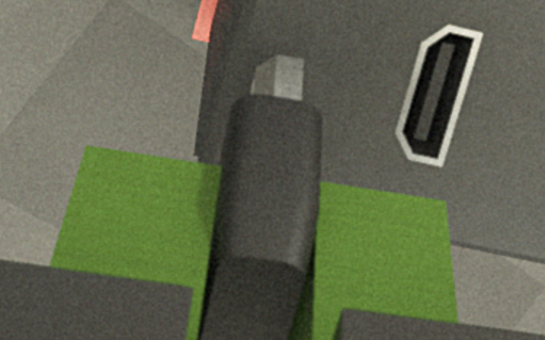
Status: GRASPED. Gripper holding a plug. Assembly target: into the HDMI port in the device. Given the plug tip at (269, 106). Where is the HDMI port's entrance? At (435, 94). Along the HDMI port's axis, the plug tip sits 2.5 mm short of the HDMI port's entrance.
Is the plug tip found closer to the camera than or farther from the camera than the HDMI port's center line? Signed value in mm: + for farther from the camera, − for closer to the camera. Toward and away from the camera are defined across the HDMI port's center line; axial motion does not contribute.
-5

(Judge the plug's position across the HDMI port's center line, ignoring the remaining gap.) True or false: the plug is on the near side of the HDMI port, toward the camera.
True

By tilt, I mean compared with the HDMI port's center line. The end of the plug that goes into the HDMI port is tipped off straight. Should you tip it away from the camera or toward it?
away

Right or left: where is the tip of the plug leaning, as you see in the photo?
right

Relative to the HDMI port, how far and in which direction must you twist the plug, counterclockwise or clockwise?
Twist it 4° clockwise.

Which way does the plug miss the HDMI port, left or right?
left

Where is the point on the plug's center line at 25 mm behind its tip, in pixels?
(250, 301)

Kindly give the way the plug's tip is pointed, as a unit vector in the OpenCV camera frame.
[-0.02, -0.52, 0.85]

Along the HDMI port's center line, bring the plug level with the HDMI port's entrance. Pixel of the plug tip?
(269, 98)

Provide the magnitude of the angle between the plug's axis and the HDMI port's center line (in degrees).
21 deg
